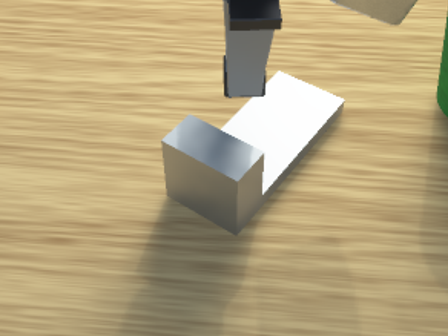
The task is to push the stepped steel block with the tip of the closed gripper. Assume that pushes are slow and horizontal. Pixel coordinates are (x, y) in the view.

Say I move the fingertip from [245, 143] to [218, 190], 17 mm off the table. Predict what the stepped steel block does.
It slides along with almost no turn.
